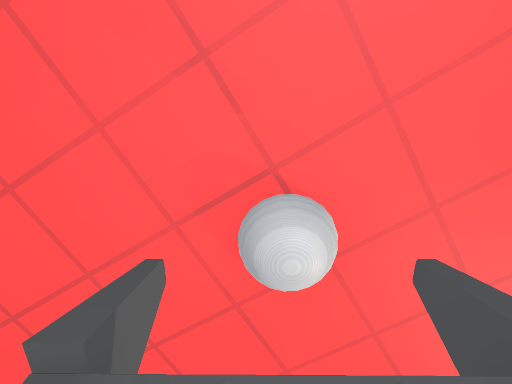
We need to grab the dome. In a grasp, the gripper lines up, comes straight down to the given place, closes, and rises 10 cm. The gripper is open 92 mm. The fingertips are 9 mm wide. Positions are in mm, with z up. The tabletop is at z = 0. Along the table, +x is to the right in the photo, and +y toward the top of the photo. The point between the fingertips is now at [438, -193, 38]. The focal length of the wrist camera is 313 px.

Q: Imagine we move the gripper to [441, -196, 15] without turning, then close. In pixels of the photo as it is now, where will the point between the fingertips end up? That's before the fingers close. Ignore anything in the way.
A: [292, 247]

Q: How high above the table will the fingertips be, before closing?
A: 15 mm

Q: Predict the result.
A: It slips out of the fingers as they lift.
